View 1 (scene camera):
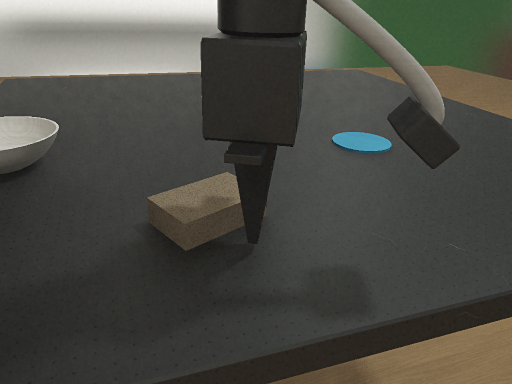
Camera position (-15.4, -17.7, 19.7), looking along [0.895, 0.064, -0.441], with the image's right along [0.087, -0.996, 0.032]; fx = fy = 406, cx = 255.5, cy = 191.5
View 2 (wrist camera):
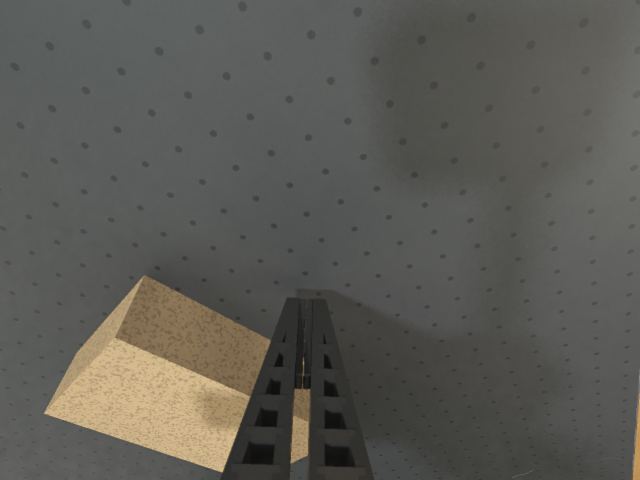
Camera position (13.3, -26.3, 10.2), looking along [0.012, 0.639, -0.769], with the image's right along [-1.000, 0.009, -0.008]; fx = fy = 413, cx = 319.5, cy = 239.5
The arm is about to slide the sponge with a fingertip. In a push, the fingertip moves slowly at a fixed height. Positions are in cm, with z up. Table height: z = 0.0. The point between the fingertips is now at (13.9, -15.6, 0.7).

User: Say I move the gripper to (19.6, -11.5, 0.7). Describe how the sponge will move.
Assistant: It slides, and turns counterclockwise by about 40° (seen from above).

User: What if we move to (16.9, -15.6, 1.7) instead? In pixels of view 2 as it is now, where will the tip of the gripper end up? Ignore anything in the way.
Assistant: (213, 327)

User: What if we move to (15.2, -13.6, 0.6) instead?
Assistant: (274, 338)
